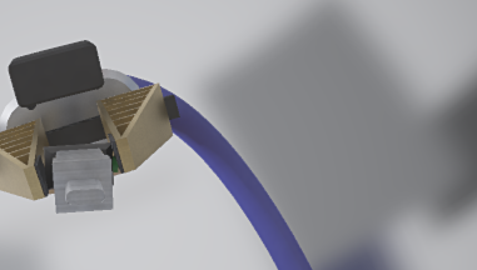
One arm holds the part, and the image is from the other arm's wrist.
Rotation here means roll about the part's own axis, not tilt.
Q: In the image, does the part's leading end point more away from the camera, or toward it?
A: Toward

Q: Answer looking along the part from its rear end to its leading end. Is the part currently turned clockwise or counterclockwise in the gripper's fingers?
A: Counterclockwise
